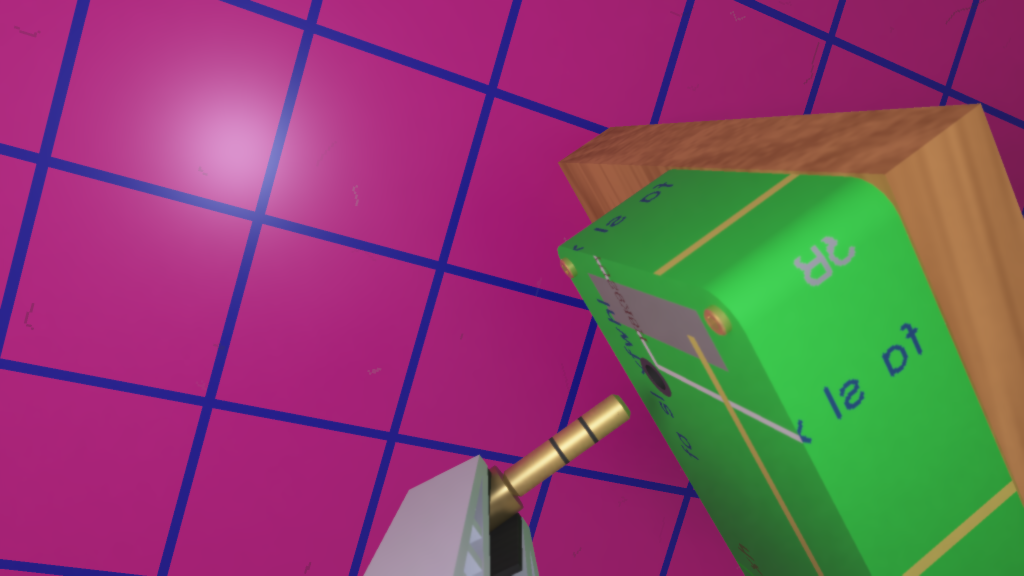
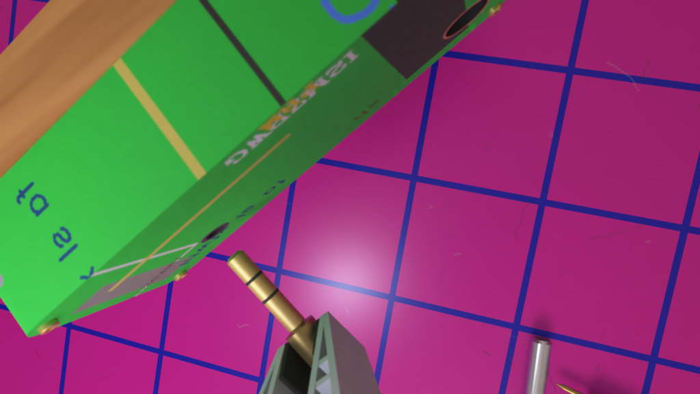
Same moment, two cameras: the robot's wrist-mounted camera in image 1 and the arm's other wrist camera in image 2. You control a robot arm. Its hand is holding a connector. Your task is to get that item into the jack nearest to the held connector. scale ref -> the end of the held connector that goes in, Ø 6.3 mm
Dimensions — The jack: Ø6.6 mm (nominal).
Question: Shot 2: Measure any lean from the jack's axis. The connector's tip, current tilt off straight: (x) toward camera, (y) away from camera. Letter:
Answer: x

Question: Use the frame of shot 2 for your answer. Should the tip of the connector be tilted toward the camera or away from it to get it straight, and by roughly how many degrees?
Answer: Away from the camera, 5°

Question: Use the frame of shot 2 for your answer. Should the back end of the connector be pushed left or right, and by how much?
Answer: Left, 6°

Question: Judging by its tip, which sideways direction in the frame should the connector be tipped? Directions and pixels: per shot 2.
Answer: Right
